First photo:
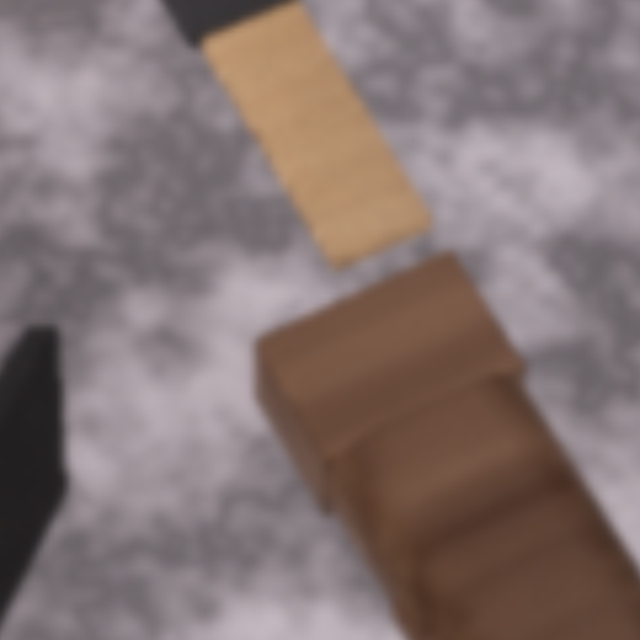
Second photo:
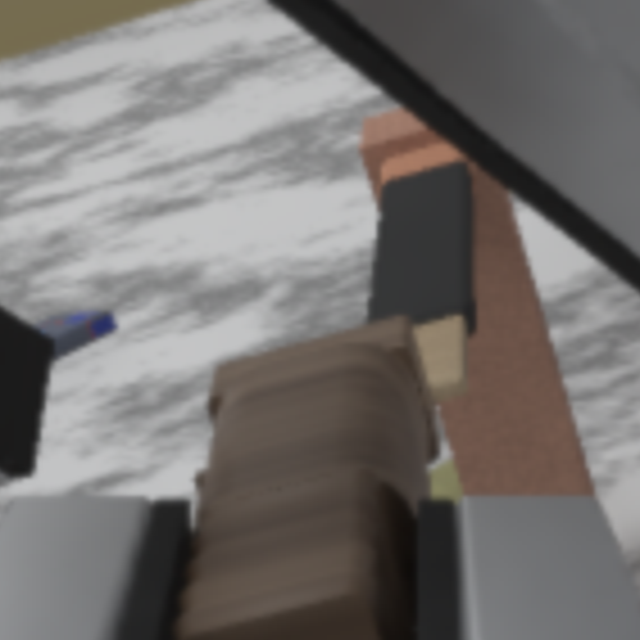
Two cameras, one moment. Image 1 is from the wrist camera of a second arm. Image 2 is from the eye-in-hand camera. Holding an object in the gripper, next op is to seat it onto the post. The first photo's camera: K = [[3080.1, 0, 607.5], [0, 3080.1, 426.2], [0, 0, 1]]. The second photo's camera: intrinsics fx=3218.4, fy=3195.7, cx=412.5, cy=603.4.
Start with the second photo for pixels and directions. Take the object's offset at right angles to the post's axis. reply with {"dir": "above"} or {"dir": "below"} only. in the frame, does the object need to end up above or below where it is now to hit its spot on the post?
{"dir": "below"}
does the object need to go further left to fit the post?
no
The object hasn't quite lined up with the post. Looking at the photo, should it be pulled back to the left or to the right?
It should be pulled back to the right.
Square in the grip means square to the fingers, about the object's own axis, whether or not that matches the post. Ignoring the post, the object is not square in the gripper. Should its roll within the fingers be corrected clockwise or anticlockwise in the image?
Clockwise
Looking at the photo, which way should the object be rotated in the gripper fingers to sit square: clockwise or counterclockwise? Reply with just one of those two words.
clockwise
